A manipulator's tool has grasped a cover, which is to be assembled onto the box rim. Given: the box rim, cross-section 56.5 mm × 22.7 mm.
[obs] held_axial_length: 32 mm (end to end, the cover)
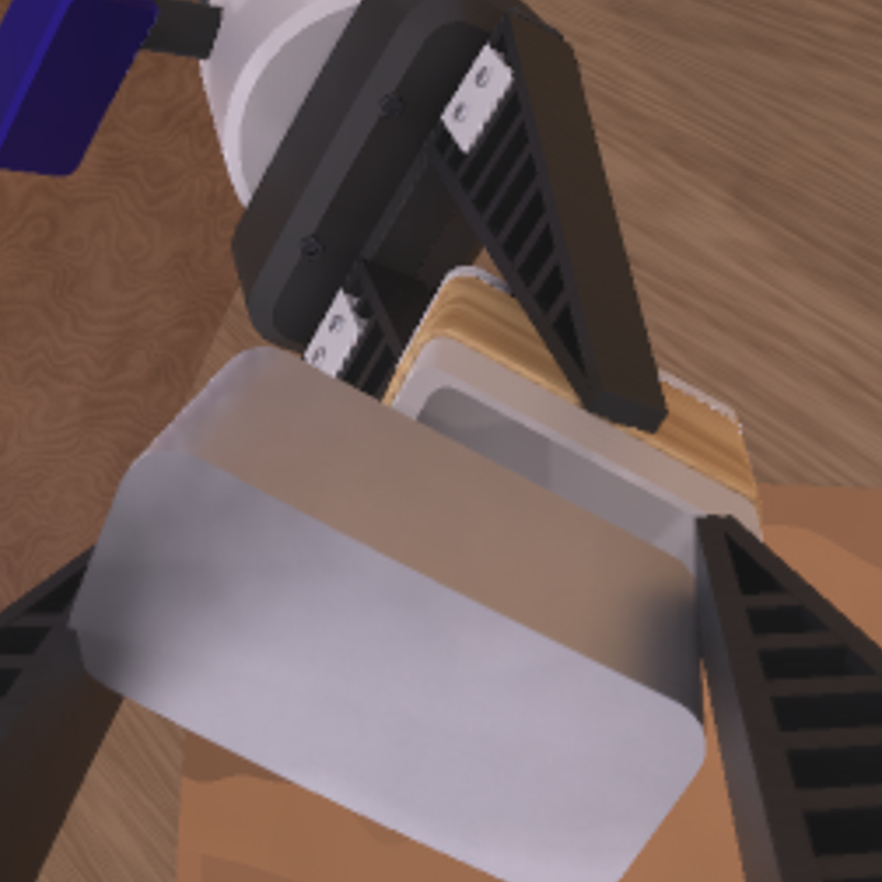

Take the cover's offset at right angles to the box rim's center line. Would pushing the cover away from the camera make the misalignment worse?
No

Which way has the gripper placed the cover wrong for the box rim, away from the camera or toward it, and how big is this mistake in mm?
Toward the camera, 6.2 mm.

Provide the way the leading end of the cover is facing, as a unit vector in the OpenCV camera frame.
[-0.03, -0.40, 0.92]

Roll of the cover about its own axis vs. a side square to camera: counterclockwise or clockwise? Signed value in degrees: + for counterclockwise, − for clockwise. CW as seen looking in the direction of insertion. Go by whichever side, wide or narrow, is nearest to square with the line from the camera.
-8

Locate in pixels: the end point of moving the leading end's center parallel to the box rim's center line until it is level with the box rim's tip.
[451, 464]

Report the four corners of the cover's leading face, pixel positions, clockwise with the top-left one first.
[243, 327], [716, 577], [601, 750], [156, 525]

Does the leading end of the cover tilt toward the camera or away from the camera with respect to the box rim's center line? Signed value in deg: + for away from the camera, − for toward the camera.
-1

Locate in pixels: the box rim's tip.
[562, 523]

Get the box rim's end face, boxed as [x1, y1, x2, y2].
[346, 358, 777, 671]

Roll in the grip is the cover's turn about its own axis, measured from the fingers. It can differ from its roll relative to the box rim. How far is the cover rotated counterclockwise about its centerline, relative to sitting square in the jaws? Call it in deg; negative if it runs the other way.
-30

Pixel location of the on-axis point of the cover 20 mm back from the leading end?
[399, 634]

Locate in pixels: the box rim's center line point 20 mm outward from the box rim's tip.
[559, 588]
